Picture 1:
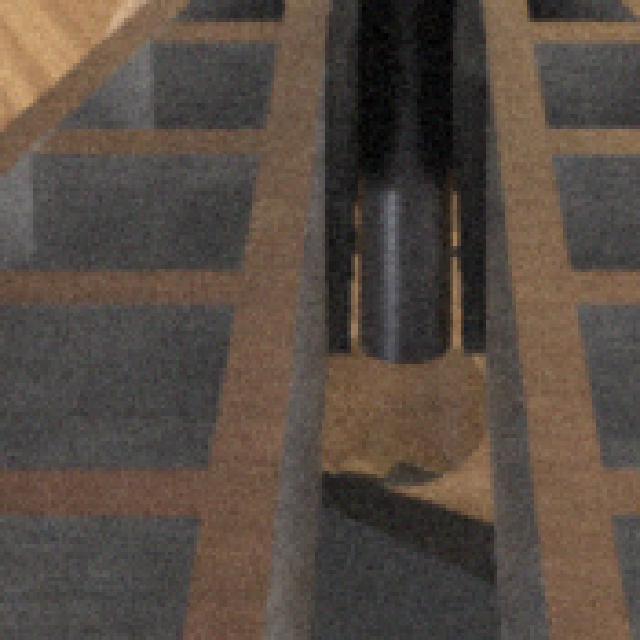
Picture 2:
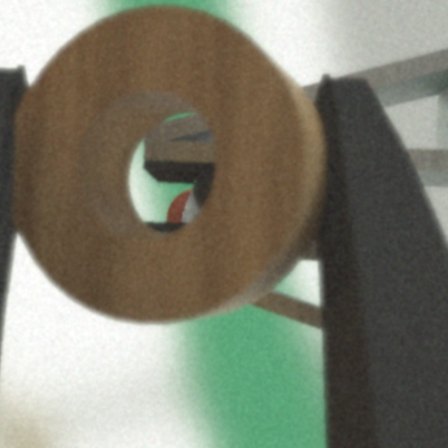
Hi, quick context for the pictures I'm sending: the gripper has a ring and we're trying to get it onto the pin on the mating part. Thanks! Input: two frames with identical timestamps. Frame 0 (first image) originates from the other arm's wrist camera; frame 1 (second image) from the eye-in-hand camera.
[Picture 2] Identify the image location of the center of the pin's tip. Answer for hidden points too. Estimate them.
[221, 191]
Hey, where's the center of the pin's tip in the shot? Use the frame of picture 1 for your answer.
[405, 340]
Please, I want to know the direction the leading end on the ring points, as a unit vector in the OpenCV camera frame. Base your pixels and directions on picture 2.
[0.39, 0.02, 0.92]
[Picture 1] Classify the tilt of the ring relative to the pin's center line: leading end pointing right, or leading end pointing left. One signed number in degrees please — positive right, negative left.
-1
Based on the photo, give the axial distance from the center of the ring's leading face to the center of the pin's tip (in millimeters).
6.5 mm
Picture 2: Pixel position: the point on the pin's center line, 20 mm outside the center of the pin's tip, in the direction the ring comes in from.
[237, 172]
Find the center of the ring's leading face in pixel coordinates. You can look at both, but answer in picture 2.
[189, 177]
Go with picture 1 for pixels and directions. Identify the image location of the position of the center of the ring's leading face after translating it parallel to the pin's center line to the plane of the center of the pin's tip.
[395, 313]
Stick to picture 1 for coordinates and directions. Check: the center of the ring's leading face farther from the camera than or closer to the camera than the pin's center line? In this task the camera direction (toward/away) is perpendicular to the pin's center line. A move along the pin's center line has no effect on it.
Farther
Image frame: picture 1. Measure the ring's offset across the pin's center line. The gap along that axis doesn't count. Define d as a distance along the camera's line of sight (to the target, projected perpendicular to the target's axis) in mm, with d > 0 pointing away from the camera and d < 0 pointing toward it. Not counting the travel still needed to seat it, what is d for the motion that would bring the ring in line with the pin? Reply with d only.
-3.7
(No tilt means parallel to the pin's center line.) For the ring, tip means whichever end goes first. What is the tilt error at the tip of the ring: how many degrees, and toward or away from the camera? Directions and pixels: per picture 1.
21° toward the camera
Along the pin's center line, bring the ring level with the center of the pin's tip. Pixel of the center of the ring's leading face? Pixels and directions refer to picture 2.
[187, 183]
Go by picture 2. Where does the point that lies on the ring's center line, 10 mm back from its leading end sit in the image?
[153, 167]
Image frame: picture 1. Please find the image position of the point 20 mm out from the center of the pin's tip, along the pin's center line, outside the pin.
[405, 624]
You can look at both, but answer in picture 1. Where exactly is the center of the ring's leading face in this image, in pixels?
[395, 404]
